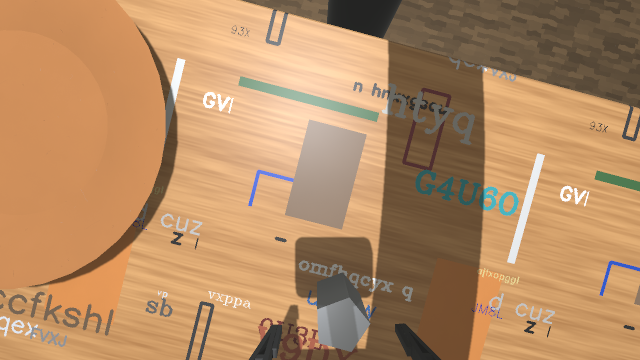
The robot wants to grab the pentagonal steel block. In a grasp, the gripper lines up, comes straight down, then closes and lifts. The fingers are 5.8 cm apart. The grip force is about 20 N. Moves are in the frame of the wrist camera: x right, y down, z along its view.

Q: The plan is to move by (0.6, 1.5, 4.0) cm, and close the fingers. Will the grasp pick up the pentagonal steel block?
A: Yes.

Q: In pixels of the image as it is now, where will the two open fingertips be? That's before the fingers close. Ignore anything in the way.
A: (299, 317) and (386, 317)

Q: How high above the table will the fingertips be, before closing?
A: 3.4 cm
